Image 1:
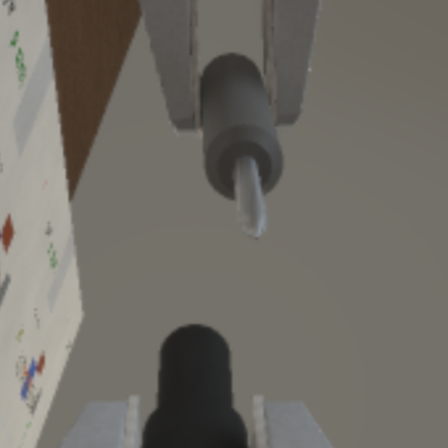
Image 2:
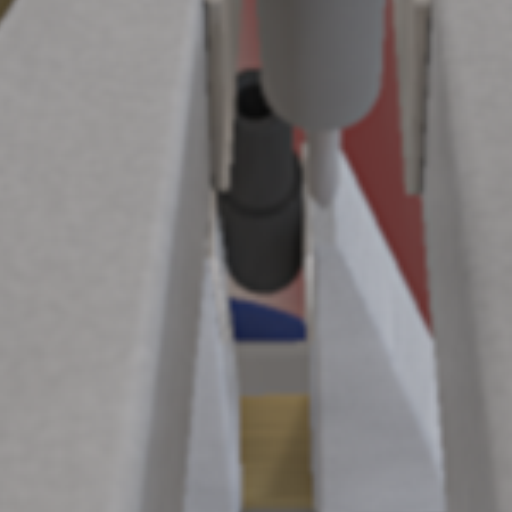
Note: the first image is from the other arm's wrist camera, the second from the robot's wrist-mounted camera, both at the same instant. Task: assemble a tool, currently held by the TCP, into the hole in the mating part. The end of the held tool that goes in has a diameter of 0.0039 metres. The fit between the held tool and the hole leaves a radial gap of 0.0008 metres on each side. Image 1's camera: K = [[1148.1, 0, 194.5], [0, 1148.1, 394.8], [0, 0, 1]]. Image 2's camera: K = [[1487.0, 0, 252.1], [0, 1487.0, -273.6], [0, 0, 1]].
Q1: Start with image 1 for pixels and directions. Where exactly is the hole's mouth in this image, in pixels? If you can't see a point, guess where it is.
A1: [195, 355]
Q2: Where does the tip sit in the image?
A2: [255, 238]
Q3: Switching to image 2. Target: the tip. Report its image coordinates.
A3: [322, 206]
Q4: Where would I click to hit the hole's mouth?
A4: [254, 99]
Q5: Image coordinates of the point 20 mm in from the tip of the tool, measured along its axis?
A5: [321, 133]
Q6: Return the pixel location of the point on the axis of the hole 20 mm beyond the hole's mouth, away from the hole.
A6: [250, 22]
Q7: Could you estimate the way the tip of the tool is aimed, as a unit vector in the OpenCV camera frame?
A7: [0.04, 0.66, 0.75]
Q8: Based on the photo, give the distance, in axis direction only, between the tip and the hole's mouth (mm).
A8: 2.9
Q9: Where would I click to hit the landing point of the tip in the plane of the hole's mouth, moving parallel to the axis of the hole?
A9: [322, 216]
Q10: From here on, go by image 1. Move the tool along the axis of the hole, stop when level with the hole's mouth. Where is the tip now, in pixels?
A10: [257, 245]
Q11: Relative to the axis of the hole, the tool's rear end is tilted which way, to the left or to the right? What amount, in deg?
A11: 1° left
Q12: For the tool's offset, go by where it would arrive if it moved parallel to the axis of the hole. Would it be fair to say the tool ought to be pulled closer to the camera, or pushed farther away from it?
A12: pushed
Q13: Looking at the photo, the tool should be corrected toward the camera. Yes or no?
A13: No
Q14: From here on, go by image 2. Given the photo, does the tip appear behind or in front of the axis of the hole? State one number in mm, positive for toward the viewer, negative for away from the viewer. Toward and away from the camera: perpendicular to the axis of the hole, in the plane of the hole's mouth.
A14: 16.1
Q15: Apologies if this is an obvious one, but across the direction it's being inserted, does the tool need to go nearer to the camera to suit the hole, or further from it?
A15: further
